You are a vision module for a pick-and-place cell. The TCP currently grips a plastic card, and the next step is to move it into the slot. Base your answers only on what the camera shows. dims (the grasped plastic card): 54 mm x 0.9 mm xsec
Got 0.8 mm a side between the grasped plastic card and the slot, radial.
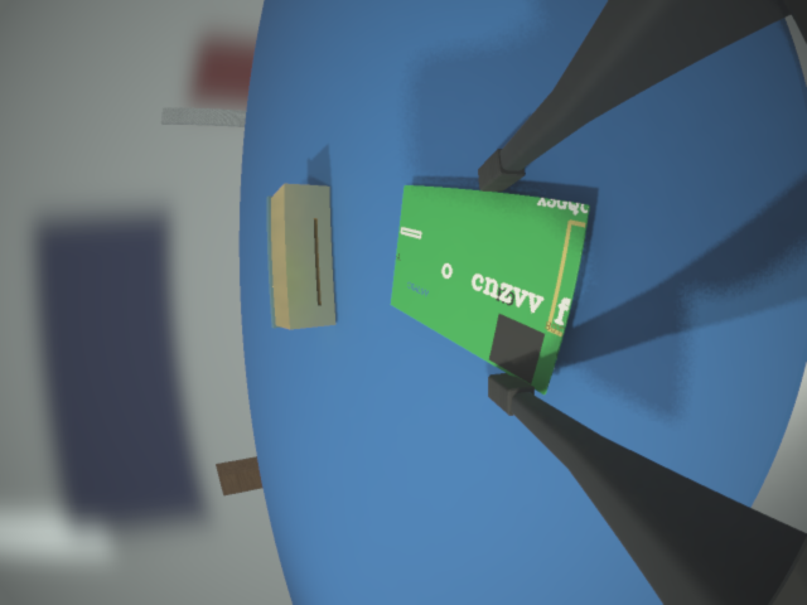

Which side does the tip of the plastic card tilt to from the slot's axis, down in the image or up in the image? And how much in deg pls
Up, 16°

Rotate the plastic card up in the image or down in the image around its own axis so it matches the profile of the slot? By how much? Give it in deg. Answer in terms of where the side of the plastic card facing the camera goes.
0°

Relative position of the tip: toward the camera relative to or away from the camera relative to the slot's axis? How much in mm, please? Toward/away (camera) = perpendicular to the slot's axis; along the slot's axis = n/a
Away, 7.0 mm
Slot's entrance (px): (317, 261)
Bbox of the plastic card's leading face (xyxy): [390, 188, 405, 301]
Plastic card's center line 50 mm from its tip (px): (478, 273)
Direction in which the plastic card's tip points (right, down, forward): [-0.52, -0.30, 0.80]
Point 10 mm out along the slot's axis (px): (322, 259)
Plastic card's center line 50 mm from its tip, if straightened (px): (481, 228)
